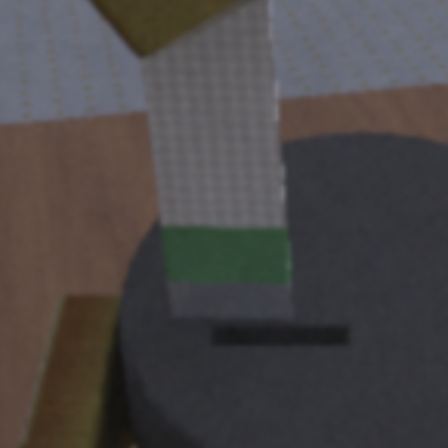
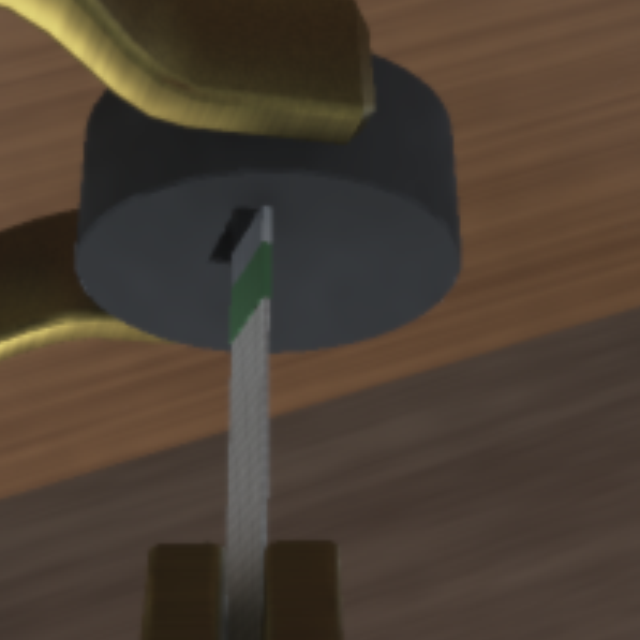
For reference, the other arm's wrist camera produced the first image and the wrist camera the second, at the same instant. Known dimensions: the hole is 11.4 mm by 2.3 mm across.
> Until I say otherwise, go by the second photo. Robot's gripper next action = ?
Twist the held object 3° counterclockwise, as seen from its tail end. Shift the held object 1.8 mm left and 3.6 mm away from the camera. Then guide it straight in.
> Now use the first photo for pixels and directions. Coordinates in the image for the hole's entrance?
[279, 332]
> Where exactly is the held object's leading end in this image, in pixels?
[232, 313]
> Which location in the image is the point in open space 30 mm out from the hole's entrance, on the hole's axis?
[264, 41]
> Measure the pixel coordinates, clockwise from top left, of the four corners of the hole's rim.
[213, 322], [347, 322], [346, 343], [210, 343]
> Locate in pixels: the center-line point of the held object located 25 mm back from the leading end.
[209, 76]
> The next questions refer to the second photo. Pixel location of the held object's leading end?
[251, 231]
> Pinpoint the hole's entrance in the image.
[234, 236]
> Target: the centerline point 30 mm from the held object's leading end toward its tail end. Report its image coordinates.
[246, 525]
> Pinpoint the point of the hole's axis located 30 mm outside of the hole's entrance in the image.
[229, 527]
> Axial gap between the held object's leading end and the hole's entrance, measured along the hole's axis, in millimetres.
1.4 mm
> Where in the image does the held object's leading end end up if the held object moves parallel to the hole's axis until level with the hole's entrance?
[251, 219]
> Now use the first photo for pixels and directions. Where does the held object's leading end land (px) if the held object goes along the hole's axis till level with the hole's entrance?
[233, 325]
